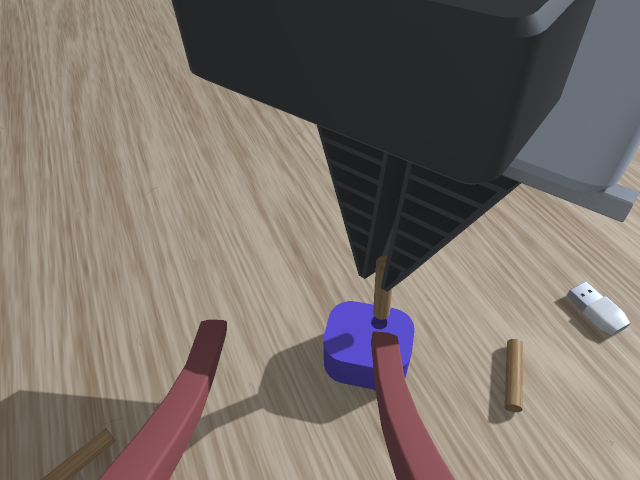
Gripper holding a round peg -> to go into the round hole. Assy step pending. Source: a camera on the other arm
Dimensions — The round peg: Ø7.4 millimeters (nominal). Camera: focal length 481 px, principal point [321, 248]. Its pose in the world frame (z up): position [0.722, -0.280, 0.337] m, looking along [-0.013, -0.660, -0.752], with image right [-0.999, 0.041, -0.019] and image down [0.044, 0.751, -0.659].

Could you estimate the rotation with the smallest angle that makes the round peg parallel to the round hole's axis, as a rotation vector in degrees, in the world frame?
[-1, -1, 0]

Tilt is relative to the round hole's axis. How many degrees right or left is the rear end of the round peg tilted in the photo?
1.8° left.

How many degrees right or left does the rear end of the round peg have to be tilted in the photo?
1.8° right.

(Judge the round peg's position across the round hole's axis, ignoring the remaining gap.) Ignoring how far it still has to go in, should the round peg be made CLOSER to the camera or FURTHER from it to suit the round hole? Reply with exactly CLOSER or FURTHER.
FURTHER

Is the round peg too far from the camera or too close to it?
Too close to the camera, by 1.8 mm.

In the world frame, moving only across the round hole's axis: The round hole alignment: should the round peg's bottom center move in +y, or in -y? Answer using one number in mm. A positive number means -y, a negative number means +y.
1.9

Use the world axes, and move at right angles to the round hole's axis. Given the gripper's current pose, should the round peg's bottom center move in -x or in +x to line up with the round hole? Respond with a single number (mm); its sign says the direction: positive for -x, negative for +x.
0.0

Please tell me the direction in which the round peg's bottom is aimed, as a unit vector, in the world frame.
[-0.03, 0.02, -1.00]

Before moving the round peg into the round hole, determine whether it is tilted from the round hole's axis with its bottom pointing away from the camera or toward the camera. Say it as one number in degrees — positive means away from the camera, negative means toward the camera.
-1.1

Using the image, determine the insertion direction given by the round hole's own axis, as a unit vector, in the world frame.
[0.00, 0.00, -1.00]
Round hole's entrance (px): [379, 322]
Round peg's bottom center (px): [381, 312]
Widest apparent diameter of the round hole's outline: 17 px
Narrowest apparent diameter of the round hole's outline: 14 px
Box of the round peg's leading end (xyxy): [373, 305, 389, 319]
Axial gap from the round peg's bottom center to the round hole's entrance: 10.9 mm
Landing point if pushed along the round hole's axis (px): [379, 325]
